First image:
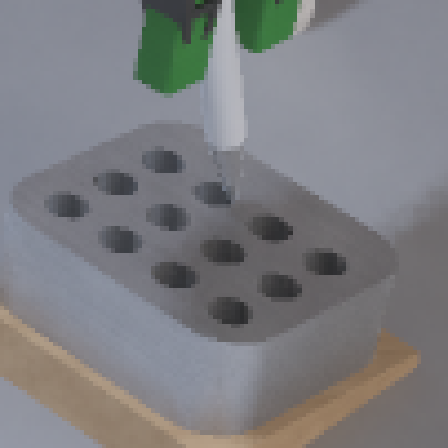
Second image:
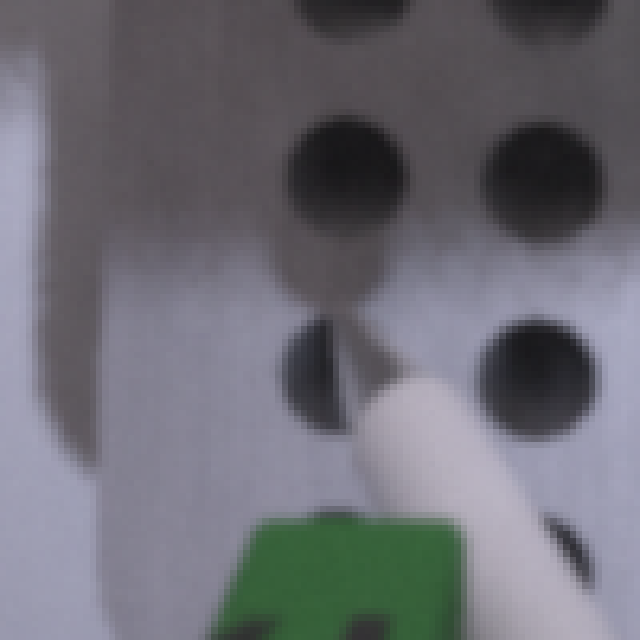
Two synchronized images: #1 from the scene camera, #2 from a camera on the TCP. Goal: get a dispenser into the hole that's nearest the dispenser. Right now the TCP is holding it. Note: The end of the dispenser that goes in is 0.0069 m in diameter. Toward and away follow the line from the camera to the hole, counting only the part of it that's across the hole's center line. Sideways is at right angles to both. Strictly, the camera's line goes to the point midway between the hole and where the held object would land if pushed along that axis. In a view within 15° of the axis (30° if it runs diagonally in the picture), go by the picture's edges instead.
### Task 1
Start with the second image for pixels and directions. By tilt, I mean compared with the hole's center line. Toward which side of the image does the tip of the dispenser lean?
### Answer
Left

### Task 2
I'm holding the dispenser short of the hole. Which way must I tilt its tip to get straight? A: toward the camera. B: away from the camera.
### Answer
A

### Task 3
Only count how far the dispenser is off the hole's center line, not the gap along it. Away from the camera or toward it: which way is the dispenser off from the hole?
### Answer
toward
